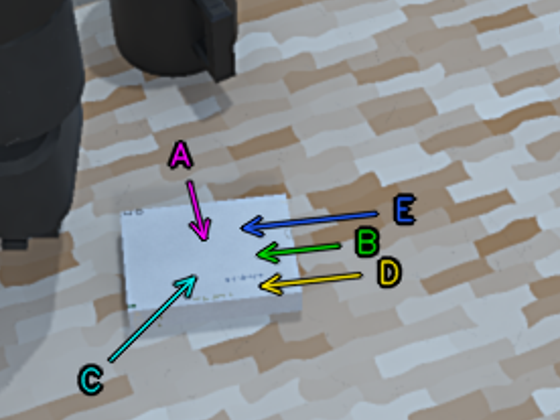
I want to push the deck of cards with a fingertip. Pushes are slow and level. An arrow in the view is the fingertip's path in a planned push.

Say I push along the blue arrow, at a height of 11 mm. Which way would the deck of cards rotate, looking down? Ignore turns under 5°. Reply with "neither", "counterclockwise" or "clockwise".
counterclockwise
